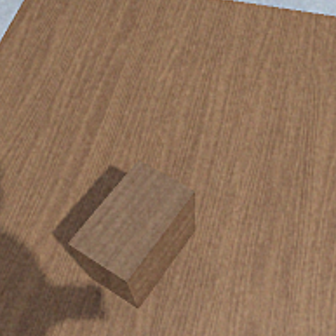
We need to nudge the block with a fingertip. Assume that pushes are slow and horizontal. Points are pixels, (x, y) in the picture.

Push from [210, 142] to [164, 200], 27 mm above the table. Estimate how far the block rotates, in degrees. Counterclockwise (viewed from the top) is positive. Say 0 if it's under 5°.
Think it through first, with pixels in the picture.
In the picture, it goes mostly down.
The center of mass is at [138, 236].
The push's line passes through the center of mass.
Pushing down, through the center of mass, slides it with almost no turn.
Answer: 0
